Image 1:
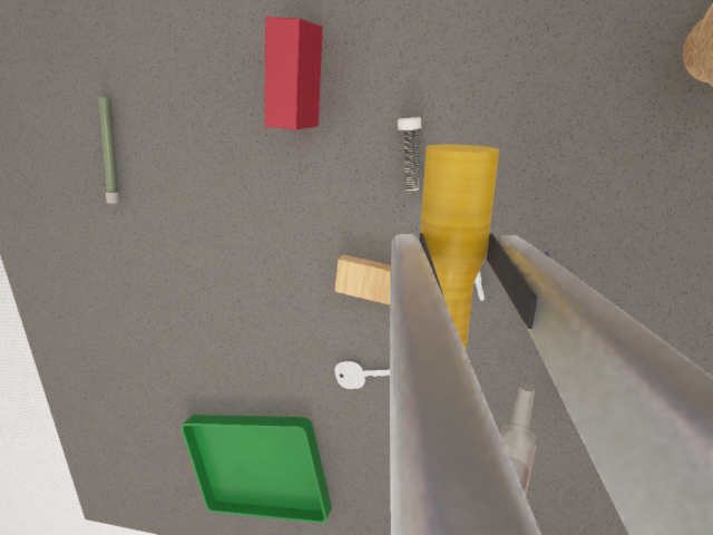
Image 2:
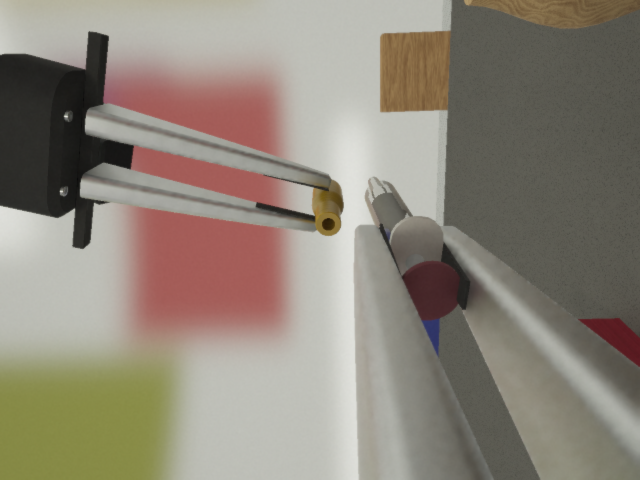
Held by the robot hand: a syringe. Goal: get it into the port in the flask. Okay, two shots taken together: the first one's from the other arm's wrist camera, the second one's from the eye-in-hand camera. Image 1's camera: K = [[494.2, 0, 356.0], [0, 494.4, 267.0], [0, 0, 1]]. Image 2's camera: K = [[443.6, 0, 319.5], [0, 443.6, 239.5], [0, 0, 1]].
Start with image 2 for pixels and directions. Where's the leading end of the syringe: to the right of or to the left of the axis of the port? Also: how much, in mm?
Right, 22.2 mm

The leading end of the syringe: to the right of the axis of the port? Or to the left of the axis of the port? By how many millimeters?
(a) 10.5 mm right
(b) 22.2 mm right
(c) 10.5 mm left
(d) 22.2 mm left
b

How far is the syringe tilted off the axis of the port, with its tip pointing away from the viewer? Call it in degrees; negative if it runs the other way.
-1

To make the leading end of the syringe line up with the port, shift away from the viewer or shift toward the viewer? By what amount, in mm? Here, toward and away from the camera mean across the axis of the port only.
Away, 21.1 mm

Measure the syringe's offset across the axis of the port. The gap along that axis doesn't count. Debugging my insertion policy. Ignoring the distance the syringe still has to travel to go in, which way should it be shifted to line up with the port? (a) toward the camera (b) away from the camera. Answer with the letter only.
b
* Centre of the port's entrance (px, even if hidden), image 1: (443, 345)
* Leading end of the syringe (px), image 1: (527, 387)
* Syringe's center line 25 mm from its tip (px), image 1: (514, 451)
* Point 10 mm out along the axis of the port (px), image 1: (440, 377)
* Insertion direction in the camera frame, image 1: [0.02, -0.94, -0.34]
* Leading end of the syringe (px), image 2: (373, 182)
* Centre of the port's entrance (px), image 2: (328, 224)
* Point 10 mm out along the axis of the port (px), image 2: (328, 232)
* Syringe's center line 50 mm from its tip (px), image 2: (396, 227)
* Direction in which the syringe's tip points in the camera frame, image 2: [-0.03, -0.39, 0.92]
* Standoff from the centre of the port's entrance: 19.2 mm
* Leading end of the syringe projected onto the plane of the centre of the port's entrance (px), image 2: (368, 171)
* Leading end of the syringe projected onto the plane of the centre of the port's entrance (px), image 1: (536, 330)
